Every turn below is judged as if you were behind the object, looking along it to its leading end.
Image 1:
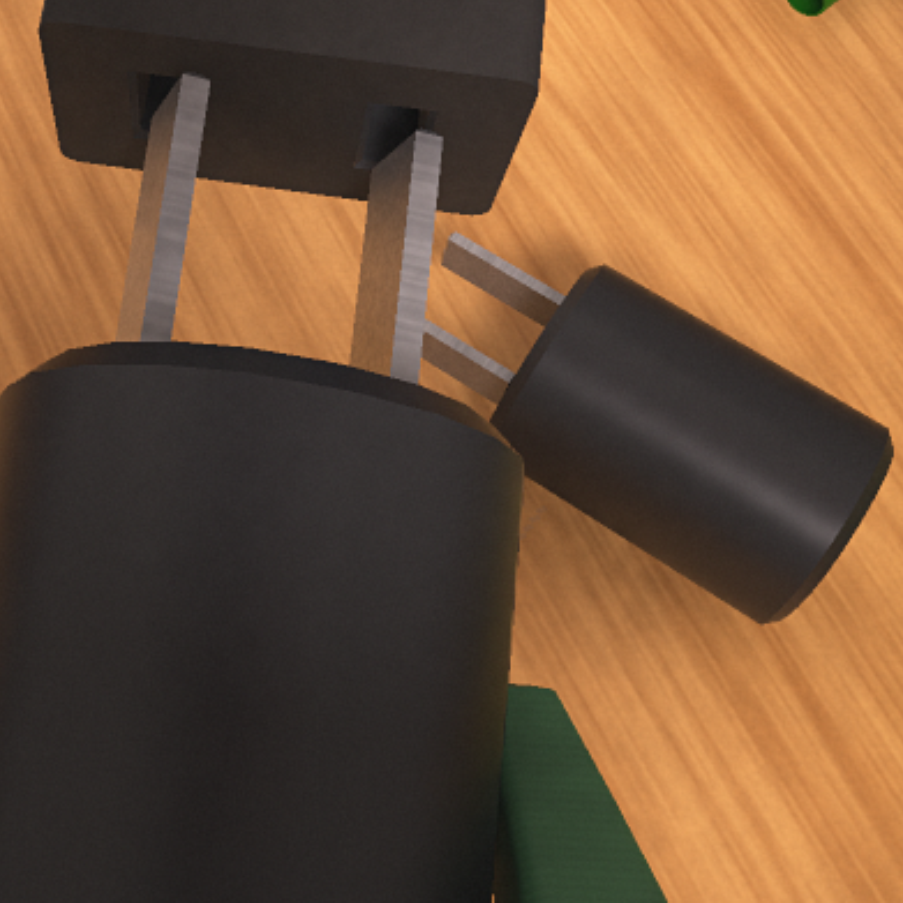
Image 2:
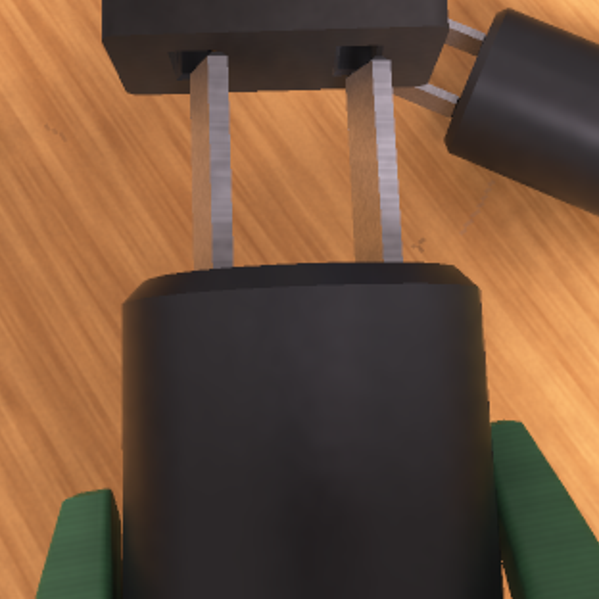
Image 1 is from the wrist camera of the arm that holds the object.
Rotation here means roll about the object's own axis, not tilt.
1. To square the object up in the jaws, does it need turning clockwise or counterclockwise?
counterclockwise
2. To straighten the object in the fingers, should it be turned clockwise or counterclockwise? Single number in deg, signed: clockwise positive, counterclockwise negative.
-16
